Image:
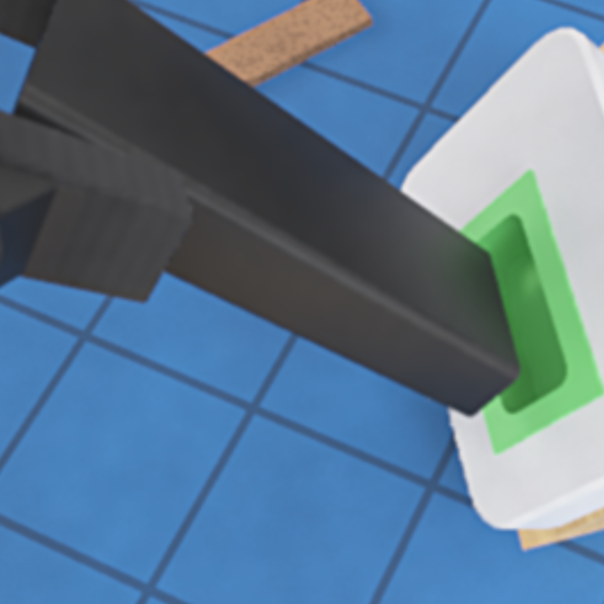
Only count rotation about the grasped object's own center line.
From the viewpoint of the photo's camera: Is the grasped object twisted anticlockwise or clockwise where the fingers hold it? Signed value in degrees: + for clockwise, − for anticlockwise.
0.4

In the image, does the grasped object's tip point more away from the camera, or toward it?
away

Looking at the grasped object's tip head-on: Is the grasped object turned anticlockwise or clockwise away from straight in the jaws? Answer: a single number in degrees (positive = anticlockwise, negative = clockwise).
0.4
